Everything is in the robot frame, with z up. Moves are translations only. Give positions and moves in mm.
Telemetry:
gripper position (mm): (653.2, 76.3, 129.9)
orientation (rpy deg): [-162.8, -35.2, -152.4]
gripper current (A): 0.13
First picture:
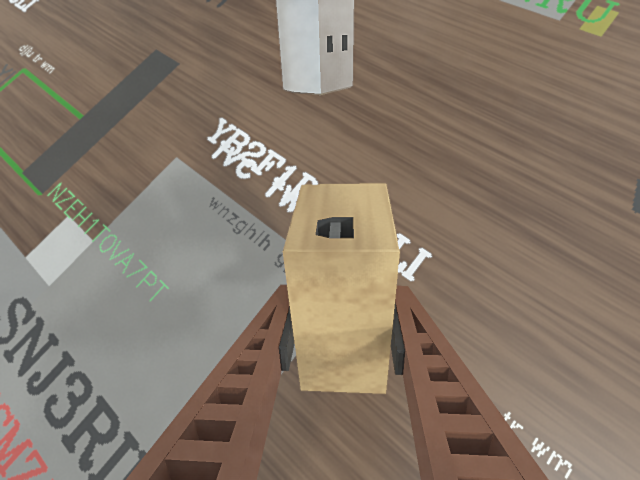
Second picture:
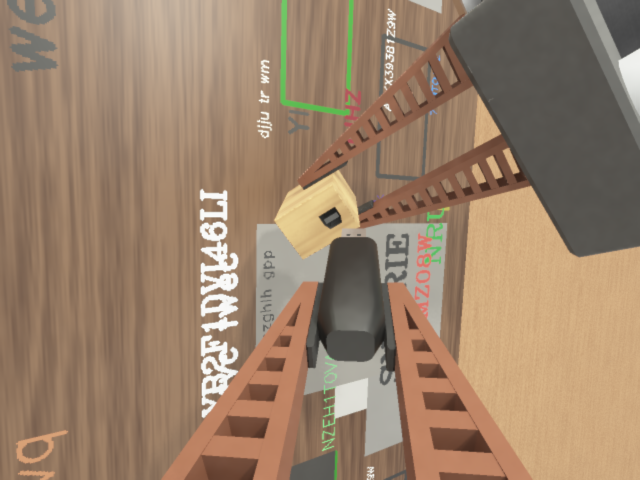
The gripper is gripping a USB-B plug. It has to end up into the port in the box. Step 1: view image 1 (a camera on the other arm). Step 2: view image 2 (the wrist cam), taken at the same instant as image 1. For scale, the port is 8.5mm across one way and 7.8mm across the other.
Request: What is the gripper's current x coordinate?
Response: 653.2
